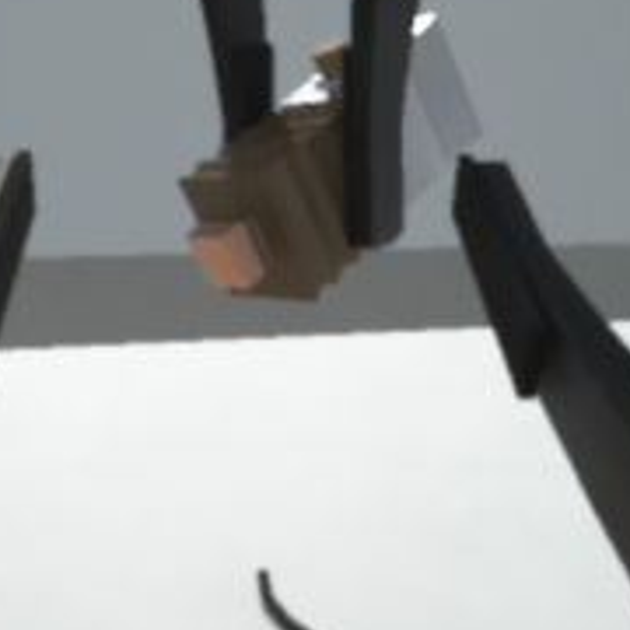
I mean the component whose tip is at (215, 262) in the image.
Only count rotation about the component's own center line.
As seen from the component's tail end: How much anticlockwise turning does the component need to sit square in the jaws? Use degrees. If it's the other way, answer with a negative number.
9

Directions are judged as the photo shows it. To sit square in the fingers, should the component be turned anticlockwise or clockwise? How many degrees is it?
9° clockwise
